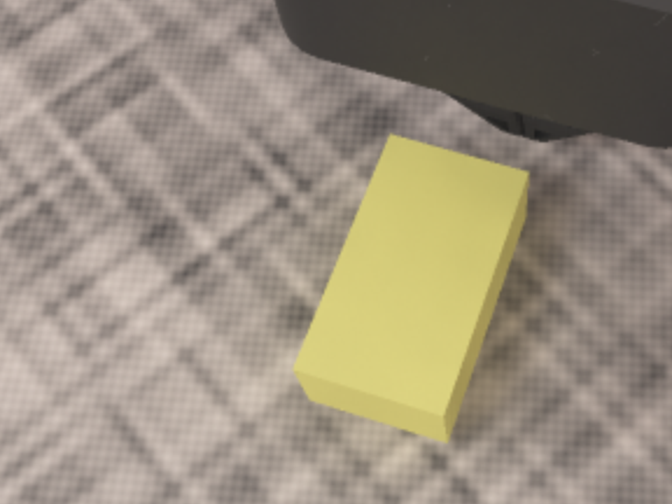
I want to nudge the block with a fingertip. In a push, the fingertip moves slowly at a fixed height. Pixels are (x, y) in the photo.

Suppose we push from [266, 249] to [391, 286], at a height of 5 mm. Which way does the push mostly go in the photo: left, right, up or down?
right

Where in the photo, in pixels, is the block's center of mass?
[418, 287]

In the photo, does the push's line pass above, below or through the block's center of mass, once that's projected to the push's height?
Through it

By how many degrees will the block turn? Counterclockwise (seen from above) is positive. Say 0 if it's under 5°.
0
